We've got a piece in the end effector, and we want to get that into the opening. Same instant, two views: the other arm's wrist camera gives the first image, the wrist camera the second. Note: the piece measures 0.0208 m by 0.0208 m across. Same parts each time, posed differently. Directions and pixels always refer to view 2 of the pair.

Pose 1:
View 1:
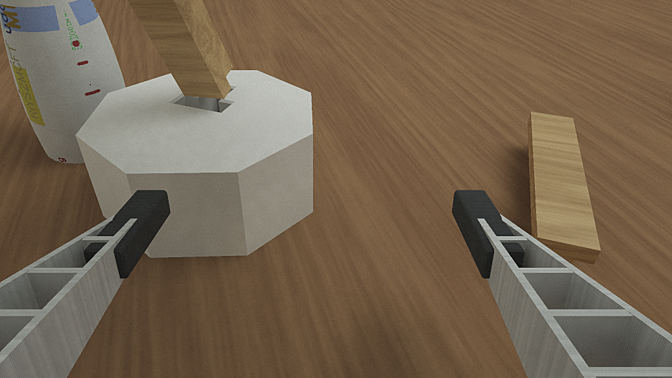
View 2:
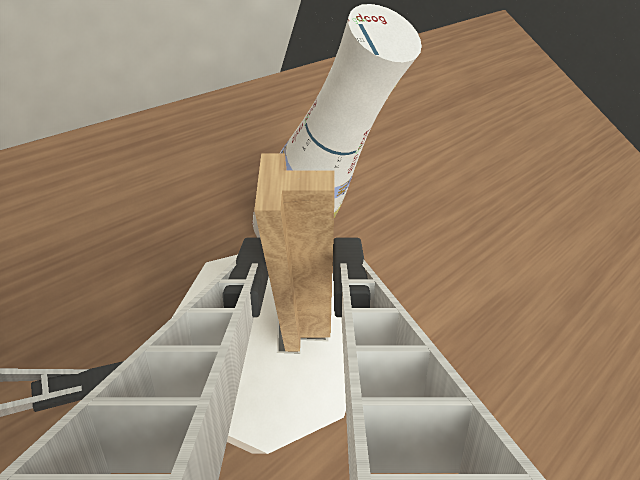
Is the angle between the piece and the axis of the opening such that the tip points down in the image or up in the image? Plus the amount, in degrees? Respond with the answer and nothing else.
8 deg down

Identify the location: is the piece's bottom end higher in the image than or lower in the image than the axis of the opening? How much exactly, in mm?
3.0 mm lower

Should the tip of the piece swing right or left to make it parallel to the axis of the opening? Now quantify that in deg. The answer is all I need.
18 deg left

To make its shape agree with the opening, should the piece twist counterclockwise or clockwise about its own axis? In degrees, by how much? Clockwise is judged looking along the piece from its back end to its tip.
2 deg counterclockwise

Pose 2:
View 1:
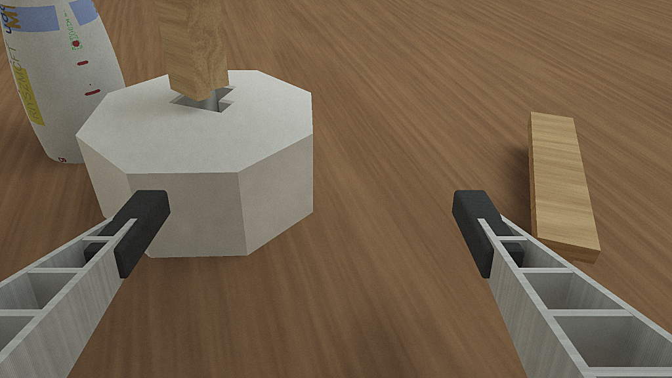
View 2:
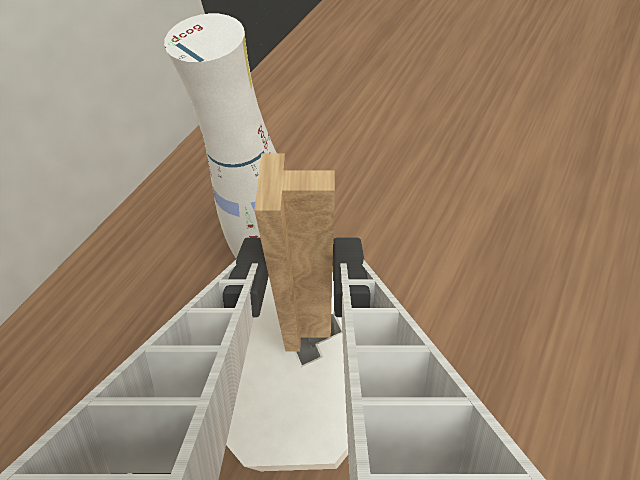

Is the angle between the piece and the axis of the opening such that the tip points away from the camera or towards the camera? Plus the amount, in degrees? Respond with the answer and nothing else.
3 deg towards

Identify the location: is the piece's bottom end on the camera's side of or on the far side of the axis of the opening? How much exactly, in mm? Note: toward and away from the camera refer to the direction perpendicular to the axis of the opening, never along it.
0.0 mm

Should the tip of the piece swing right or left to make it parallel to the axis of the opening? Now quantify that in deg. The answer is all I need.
3 deg right

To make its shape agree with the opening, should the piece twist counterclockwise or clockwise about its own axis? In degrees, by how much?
24 deg counterclockwise

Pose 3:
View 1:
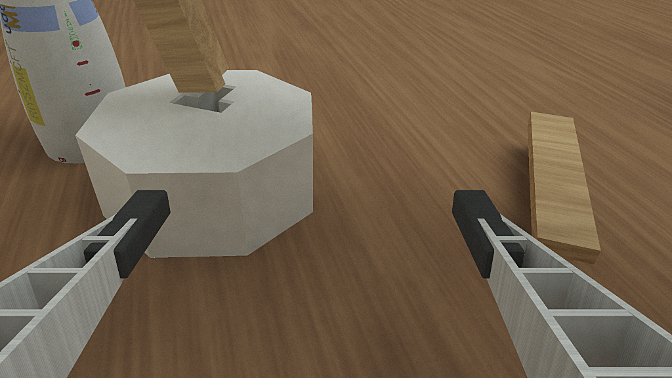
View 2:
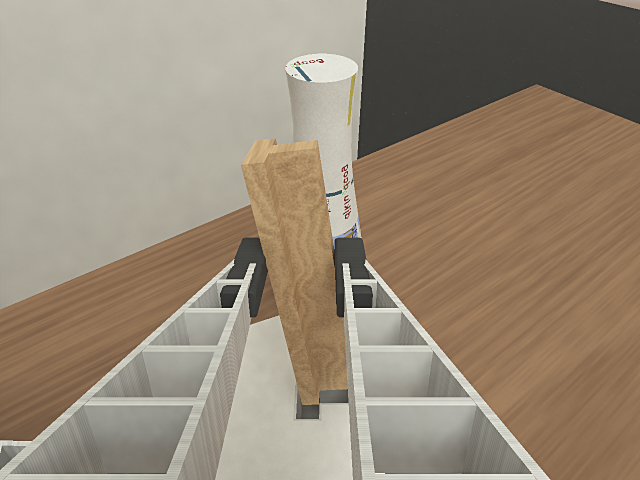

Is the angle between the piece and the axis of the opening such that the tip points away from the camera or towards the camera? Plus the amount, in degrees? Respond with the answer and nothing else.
12 deg towards

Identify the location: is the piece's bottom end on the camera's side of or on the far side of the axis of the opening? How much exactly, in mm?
0.1 mm to the far side

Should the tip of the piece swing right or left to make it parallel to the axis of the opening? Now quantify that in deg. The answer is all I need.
8 deg left

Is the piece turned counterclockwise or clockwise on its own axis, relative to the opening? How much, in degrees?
2 deg clockwise

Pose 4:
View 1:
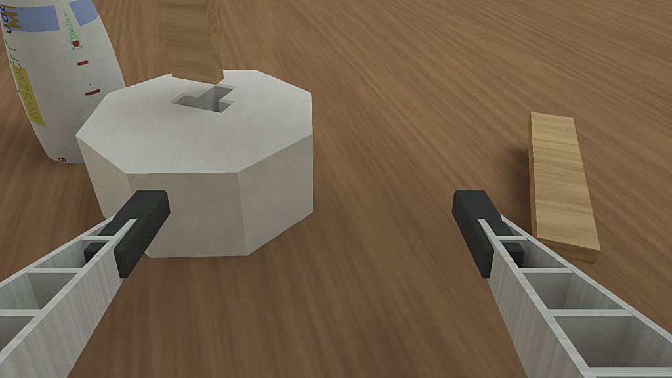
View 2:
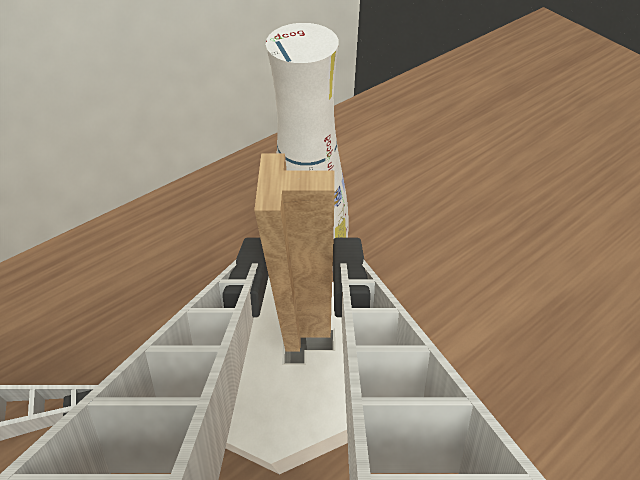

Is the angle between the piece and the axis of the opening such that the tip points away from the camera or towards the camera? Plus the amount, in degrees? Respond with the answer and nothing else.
0 deg

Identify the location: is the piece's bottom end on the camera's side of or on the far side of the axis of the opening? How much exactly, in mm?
0.0 mm

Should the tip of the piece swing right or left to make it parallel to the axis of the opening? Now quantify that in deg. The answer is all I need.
0 deg

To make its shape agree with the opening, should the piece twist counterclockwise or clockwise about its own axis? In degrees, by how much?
0 deg

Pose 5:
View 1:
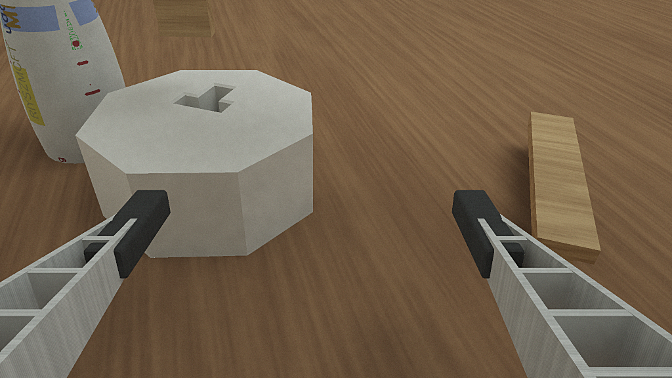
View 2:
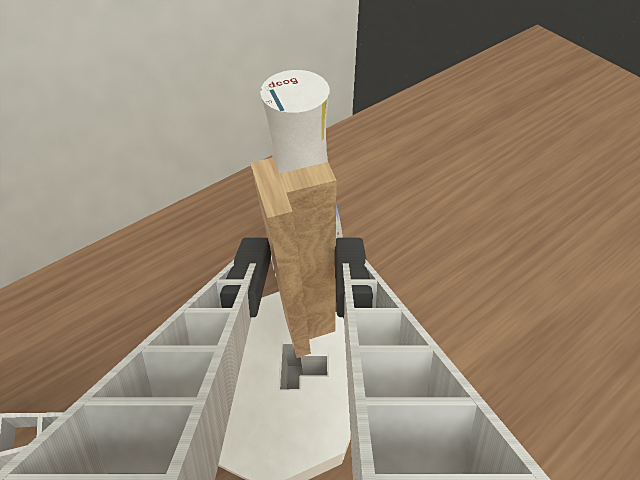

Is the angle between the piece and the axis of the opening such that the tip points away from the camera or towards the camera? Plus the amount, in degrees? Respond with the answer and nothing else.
0 deg

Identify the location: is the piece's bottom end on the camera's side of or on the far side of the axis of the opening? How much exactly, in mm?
6.7 mm to the far side

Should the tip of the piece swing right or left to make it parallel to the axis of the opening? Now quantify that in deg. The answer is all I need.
1 deg left

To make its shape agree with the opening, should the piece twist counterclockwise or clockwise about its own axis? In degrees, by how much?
18 deg clockwise
